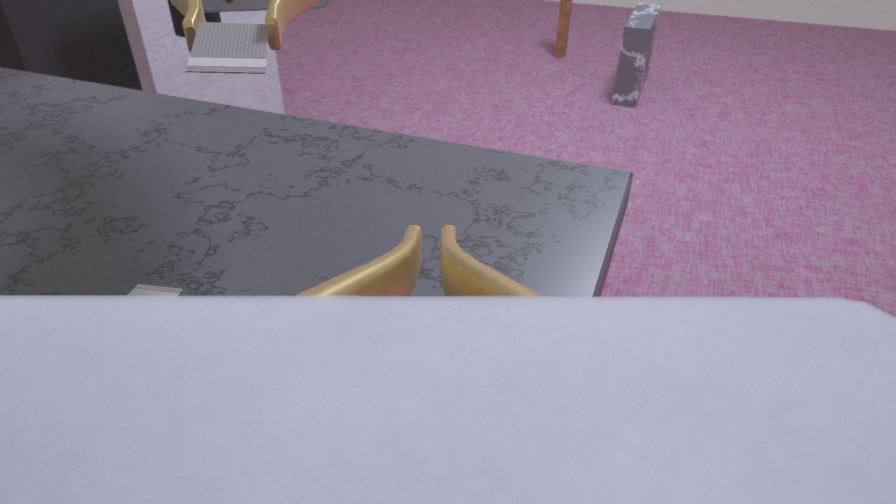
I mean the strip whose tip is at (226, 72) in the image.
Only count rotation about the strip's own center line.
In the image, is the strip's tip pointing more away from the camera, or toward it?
Toward
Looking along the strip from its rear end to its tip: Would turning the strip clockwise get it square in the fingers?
Yes
